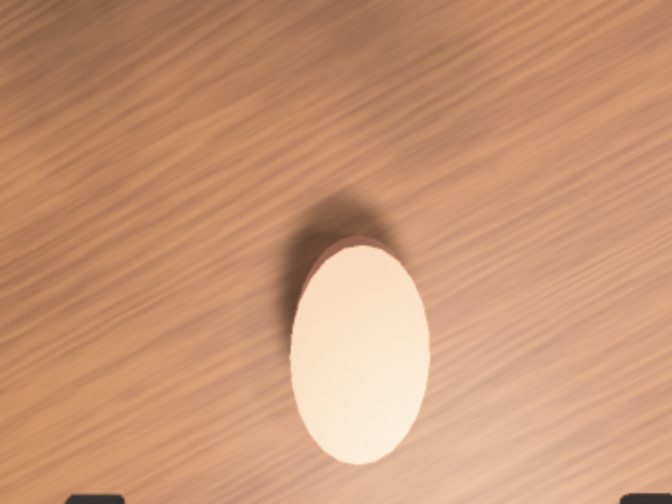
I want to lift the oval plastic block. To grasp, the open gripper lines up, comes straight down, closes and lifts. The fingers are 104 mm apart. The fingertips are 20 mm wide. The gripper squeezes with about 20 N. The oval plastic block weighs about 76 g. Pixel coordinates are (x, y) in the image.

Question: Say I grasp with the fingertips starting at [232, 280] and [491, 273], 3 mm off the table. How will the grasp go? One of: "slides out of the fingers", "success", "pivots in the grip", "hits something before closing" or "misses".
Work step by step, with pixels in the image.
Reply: Way in: clear.
The fingers overlap it by 21 mm from their tips.
Width at the pads: 46 mm
Once gripped, the pads press on it about 15° from head-on.
Weight: about 76 g
Center of mass: [358, 348], 26 mm horizontally from the middle of where it's gripped
The pads can hold that.
Answer: success
